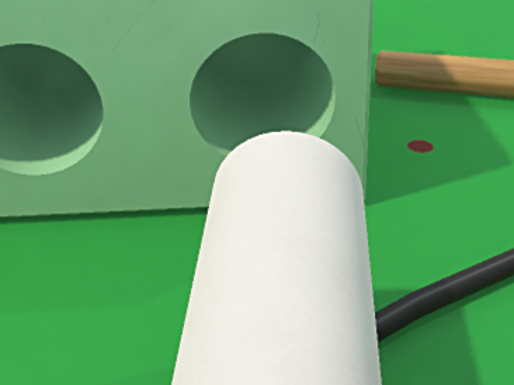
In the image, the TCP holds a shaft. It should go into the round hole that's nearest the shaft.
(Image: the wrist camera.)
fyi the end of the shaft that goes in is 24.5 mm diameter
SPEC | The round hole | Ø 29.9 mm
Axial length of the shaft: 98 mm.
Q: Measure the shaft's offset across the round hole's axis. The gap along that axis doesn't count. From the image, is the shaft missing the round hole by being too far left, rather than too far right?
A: No
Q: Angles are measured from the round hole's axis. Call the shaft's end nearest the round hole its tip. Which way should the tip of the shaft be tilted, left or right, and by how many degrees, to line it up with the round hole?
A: Left, 8 degrees
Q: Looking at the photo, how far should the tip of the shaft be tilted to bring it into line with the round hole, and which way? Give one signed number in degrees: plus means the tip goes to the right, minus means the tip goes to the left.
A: -8°
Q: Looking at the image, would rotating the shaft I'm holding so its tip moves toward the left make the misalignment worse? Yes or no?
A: No
